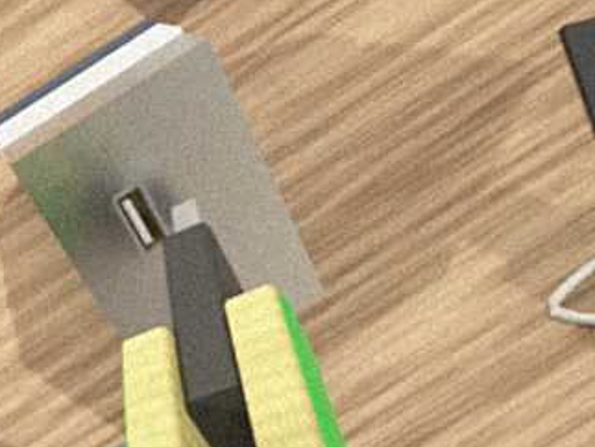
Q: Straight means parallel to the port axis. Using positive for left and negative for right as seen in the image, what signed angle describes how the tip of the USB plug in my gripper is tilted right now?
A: -11°
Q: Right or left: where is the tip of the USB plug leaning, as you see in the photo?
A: right
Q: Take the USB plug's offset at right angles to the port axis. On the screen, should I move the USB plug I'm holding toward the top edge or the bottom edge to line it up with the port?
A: bottom
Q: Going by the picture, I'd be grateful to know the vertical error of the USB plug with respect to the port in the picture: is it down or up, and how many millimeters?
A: Up, 1 mm
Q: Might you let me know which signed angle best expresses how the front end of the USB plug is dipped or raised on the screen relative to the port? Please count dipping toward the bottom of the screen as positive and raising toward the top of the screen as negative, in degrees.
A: -15°
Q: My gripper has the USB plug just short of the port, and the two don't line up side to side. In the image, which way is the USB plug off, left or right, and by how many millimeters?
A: Right, 7 mm
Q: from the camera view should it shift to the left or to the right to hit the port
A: to the left
